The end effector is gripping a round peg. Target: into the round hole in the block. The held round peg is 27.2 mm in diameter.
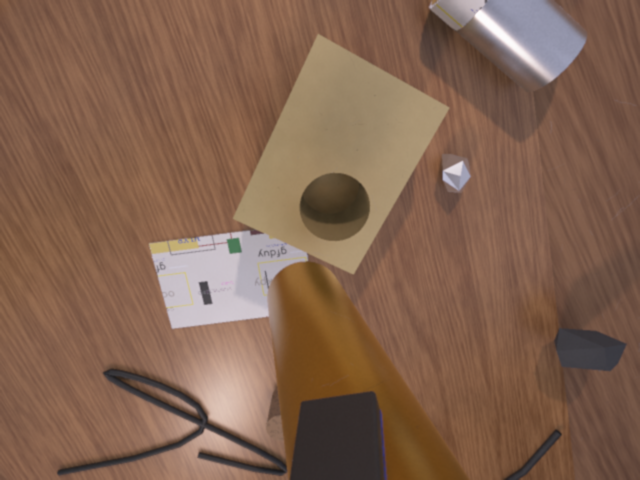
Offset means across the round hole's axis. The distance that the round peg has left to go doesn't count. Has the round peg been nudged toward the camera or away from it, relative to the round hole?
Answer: Away from it
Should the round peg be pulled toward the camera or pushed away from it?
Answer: pulled
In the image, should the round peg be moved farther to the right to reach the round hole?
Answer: Yes
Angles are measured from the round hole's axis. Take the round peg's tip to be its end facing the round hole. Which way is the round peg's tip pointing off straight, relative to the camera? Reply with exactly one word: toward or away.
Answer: away
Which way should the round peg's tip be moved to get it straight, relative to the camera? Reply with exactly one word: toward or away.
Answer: toward
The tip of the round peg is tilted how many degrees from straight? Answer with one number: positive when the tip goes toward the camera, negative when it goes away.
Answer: -7°
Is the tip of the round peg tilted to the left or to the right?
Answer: The tip is tilted to the left.
